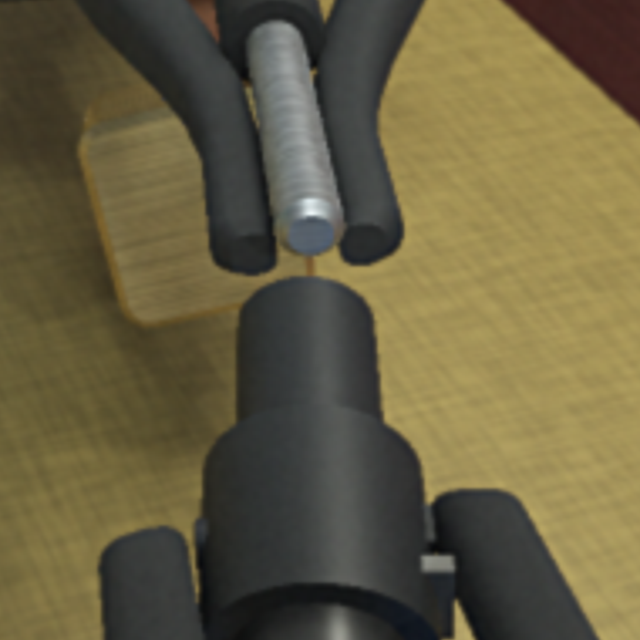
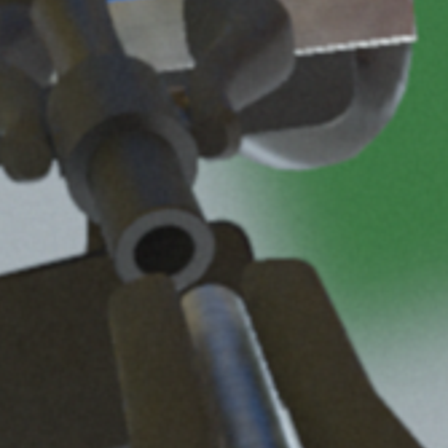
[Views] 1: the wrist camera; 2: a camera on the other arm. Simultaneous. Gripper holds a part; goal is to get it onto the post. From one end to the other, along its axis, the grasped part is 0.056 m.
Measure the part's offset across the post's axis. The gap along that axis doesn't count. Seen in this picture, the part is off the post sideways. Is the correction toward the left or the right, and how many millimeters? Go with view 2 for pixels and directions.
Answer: Toward the right, 2.3 mm
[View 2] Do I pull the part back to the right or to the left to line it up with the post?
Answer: right
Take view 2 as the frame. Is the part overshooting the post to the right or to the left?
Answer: left
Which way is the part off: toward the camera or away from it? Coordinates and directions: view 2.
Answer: Away from the camera, 2.4 mm.
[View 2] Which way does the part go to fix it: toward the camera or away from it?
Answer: Toward the camera, 2.4 mm.
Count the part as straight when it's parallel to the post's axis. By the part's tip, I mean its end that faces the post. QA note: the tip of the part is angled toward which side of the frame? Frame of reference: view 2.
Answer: Right
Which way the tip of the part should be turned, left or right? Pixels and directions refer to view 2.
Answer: It should be turned to the left.
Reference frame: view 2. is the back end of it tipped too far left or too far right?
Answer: left
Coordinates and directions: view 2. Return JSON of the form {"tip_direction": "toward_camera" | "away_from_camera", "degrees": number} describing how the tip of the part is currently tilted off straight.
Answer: {"tip_direction": "away_from_camera", "degrees": 7.4}
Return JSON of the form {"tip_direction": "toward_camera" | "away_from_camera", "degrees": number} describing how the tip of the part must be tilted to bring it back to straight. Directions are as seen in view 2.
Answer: {"tip_direction": "toward_camera", "degrees": 7.4}
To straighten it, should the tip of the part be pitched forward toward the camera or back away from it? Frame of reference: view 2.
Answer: The tip should be pitched forward toward the camera.
